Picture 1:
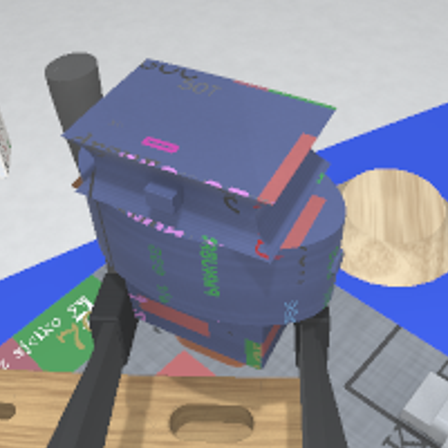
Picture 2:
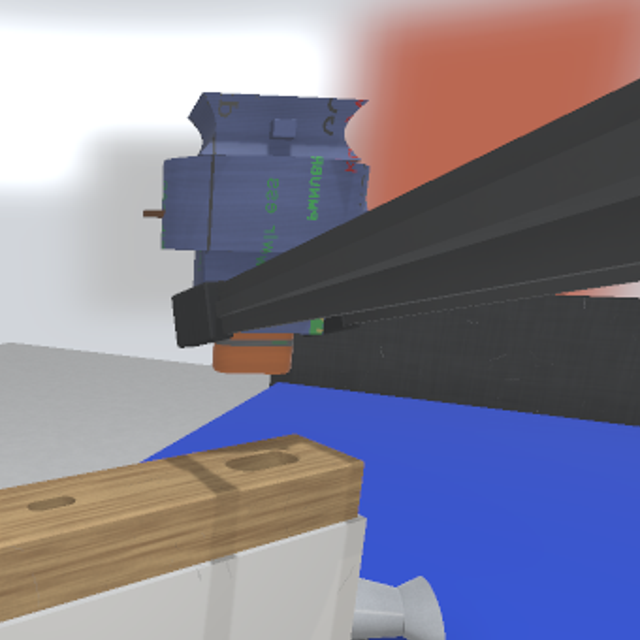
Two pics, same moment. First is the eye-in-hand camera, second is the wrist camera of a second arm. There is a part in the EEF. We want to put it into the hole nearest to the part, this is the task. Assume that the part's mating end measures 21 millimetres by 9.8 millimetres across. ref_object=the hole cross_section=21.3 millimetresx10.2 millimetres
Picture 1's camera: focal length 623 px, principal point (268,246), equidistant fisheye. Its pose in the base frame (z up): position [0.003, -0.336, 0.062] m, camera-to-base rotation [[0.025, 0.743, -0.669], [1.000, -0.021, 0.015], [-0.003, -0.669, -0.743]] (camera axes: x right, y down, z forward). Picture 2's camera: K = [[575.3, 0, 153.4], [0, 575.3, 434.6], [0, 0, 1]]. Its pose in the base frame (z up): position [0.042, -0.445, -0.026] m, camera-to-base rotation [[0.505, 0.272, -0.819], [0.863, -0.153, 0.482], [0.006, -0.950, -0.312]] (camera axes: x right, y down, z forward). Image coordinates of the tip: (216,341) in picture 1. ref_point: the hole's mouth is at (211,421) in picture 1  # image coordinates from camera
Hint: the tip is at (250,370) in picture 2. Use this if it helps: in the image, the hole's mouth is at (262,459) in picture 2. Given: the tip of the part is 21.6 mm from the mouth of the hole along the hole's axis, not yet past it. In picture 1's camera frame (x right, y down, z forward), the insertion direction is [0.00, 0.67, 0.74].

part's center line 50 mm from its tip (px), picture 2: (266,165)
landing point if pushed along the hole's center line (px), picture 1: (222,386)

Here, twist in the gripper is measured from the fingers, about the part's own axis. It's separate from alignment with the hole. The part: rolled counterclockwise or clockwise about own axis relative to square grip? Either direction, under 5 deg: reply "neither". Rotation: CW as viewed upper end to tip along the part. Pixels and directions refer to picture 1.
clockwise

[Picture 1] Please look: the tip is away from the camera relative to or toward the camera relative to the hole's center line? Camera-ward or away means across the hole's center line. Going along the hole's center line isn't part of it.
away
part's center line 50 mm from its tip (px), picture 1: (203,176)
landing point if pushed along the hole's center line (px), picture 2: (246,446)
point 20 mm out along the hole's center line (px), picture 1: (203,382)

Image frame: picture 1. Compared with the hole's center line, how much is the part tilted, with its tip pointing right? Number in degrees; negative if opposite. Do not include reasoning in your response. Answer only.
-1
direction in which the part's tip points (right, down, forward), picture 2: [-0.03, 0.95, 0.30]

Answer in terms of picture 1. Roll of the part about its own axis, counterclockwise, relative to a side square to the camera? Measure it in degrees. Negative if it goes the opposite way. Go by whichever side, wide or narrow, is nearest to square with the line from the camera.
-32

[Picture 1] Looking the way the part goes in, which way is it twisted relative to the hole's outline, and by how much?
Clockwise, 24°
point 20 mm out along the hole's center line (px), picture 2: (267,385)

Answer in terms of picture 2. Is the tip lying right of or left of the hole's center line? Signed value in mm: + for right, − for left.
-4.5

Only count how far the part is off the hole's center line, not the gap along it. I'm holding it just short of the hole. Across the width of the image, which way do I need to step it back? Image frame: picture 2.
To the right.
